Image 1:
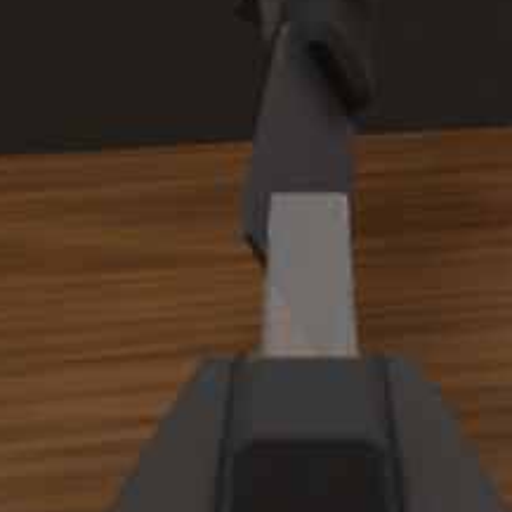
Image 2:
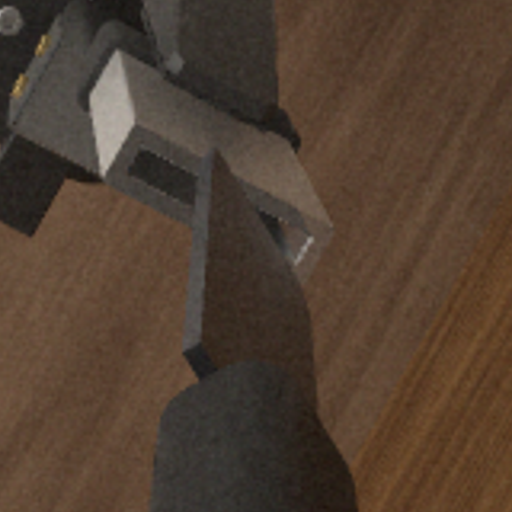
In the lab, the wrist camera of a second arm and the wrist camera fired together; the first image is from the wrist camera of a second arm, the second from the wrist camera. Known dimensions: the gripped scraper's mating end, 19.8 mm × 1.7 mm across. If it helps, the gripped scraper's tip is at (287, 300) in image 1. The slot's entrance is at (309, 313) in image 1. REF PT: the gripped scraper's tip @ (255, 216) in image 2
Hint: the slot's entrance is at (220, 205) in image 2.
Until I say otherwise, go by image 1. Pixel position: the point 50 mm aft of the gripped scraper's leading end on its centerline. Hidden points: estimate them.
(314, 113)

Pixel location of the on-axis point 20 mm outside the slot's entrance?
(309, 237)

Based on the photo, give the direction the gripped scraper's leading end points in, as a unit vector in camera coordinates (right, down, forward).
[-0.06, 0.30, -0.95]

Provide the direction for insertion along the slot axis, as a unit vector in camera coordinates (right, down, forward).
[0.00, 0.21, -0.98]

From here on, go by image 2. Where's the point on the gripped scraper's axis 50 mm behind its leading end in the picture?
(256, 394)

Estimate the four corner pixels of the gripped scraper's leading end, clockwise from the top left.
(209, 150), (216, 146), (299, 282), (293, 286)

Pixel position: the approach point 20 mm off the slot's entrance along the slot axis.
(240, 262)

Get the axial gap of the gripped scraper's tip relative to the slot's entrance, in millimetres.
7.8 mm

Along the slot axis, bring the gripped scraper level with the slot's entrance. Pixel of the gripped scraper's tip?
(246, 196)

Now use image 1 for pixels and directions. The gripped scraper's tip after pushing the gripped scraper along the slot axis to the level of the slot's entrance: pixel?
(286, 332)

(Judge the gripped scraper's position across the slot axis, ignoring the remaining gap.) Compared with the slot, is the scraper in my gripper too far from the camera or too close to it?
It's too far from the camera.

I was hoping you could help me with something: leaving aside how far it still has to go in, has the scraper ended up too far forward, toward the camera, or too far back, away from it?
back

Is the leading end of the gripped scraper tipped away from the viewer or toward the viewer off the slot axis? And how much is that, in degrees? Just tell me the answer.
Away, 5.6 degrees

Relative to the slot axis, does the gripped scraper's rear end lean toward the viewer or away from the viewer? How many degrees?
Toward, 5.6 degrees

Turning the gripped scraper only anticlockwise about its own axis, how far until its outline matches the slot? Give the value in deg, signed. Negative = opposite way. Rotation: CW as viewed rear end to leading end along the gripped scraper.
29.5

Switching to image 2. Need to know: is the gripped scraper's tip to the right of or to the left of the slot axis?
Right

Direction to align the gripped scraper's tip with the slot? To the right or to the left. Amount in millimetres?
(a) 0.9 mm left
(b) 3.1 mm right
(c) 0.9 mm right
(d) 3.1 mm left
d
